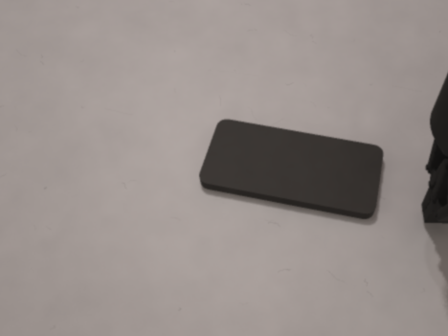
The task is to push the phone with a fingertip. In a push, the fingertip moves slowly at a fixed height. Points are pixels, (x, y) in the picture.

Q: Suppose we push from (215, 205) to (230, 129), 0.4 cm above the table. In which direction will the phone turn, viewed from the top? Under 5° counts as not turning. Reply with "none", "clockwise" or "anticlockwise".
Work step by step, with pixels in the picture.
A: In the picture, it goes mostly up.
The center of mass is at (292, 166).
The push's line passes left of the center of mass.
Pushing up, left of the center of mass, turns it clockwise.
Answer: clockwise
